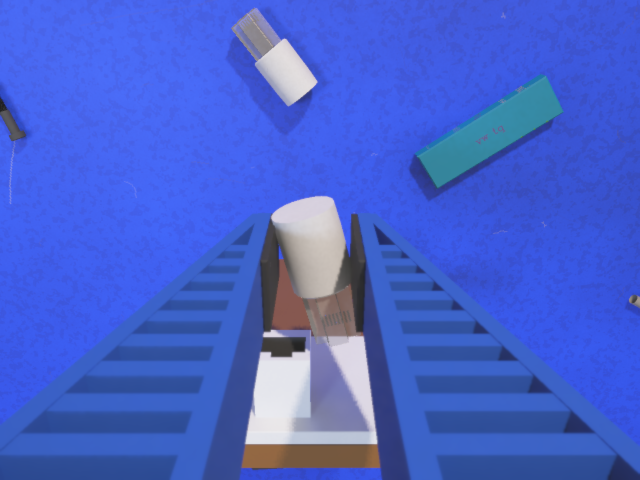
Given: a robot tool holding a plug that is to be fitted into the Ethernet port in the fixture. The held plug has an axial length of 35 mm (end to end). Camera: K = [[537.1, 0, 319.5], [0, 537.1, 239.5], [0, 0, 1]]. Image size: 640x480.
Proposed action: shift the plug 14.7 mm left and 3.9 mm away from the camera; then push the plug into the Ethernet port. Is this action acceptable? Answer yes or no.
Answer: No. Tilt the plug's rear end 15° right, pivoting on its leading end. Then make that move, and push it straight in.

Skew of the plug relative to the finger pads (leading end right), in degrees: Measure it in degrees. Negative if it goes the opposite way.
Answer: +15

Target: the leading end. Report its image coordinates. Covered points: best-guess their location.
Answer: (338, 332)

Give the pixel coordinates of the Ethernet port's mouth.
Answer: (282, 344)

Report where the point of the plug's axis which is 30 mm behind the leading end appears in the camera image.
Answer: (308, 229)

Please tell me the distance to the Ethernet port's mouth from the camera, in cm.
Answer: 14.8 cm

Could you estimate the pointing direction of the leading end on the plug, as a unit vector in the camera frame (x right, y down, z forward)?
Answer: [0.25, 0.89, 0.39]

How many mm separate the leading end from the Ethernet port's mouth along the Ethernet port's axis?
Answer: 6.0 mm

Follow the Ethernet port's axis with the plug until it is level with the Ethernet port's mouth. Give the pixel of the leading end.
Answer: (338, 352)
